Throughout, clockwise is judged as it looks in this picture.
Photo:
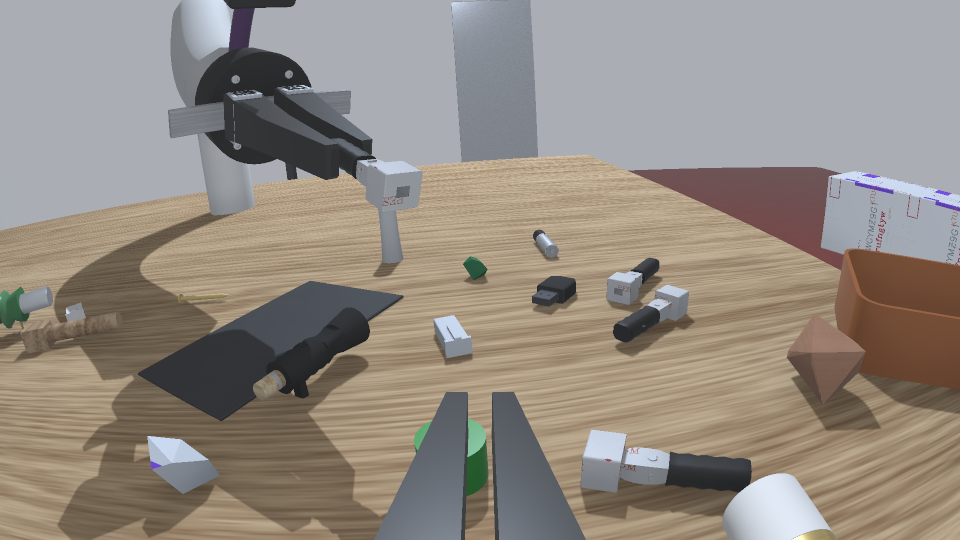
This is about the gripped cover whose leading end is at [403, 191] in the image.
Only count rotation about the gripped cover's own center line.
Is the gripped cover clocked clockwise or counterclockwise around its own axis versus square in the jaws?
Clockwise
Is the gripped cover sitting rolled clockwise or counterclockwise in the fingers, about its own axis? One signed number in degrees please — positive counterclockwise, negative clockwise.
-3
